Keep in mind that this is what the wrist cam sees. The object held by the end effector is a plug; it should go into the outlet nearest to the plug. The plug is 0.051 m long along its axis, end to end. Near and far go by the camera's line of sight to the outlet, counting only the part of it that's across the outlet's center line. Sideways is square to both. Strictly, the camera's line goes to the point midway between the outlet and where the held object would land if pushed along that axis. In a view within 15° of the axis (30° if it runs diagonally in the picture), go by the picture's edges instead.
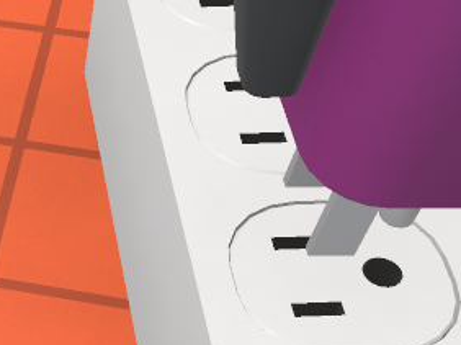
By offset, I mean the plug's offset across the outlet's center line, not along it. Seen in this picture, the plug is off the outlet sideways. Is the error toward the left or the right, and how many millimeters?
Toward the left, 1.8 mm
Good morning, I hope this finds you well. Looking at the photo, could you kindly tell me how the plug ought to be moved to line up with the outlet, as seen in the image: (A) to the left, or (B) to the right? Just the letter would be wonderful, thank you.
B
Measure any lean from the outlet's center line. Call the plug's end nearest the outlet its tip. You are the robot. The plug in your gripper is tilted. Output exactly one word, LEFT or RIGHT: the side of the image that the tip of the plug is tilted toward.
LEFT
